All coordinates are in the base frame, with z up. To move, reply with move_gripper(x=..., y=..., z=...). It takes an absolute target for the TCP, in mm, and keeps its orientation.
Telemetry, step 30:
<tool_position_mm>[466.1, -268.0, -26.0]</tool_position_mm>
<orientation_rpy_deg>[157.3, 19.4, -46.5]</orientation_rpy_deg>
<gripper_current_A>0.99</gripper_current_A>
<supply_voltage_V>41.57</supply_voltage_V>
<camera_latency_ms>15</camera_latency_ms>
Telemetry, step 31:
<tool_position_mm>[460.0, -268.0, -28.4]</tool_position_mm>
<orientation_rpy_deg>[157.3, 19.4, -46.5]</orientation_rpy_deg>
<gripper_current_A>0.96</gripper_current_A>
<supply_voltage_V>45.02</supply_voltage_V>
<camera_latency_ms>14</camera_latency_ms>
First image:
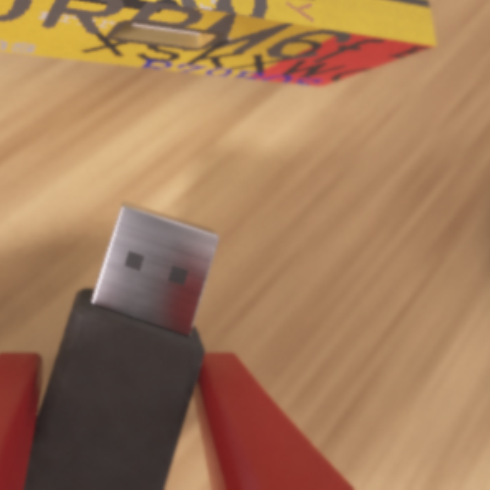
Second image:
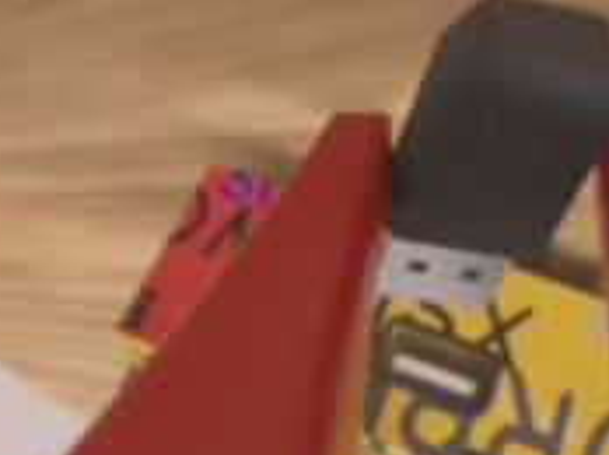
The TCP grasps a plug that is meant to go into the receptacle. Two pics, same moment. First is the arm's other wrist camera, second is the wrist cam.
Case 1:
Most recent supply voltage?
45.02 V
